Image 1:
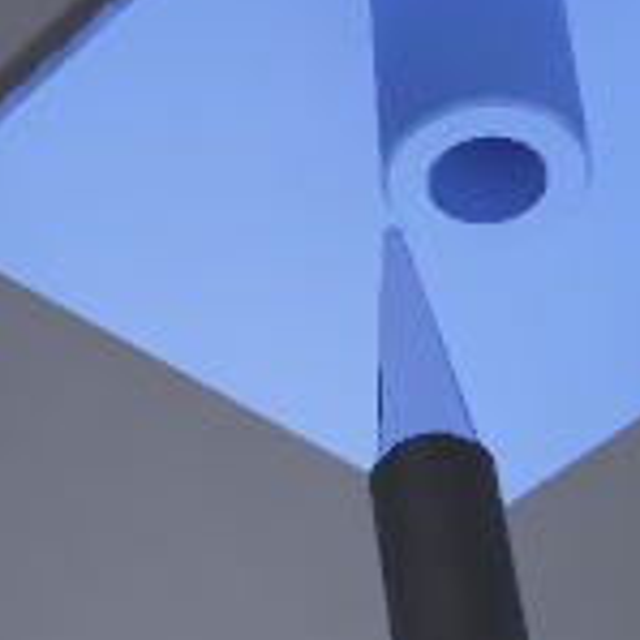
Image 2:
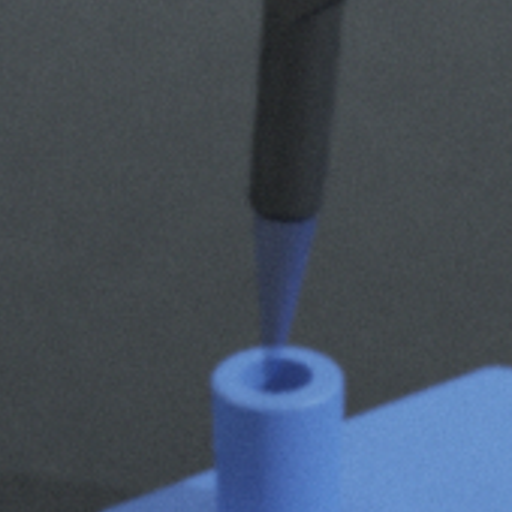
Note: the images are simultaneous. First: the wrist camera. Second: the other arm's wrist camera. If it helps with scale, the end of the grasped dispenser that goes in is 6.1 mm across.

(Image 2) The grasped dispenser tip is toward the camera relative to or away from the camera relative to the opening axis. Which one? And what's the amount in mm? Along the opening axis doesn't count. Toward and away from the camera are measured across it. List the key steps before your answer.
Image 2: tip at (270, 374), opening at (276, 375)
Image 1: tip at (392, 231), opening at (487, 181)
Let g be the gap along the axis, d the offset away from image 2's camera, and s the offset to the right in image 2
s ≈ -0.6 mm
In image 2 it looks 0.1 mm out along the axis: 0.88 g + 0.48 d = 0.1
In image 1 it looks -6.3 mm across the axis (right is positive): 1.0 d + 0.09 s = -6.3
Solving: g = 3.5 mm, d = -6.2 mm
Answer: toward, 6.2 mm
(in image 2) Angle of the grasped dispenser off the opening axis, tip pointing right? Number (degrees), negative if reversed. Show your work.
Tip at (270, 374)
30 mm back along its center line: (297, 76)
If it were straight, that would be at (265, 81)
The difference has a component of 32.7 px right
At about 11.05 px/mm, that's 32.7 / 11.05 = 3.0 mm
Its tail end leans asin(3.0 / 30) = 6° that way, so its tip points left
Answer: -6
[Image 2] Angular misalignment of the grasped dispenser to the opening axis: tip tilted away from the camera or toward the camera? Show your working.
If it were straight, the grasped dispenser would be seen about 61° from end-on
It's seen about 65° from end-on
Its tail end leans 65 - 61 = 4° away from the camera, so its tip points toward the camera
Answer: toward
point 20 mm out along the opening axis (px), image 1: (516, 426)
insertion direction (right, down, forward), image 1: [-0.09, -0.69, 0.71]
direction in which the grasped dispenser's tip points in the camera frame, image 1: [-0.16, -0.75, 0.64]
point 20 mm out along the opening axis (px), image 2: (273, 195)
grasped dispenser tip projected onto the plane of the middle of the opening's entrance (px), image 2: (271, 405)
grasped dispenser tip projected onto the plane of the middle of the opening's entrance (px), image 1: (389, 192)
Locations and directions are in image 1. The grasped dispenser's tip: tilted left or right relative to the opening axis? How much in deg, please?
left, 4°
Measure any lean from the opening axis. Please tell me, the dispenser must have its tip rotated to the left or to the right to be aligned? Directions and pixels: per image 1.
To the right.
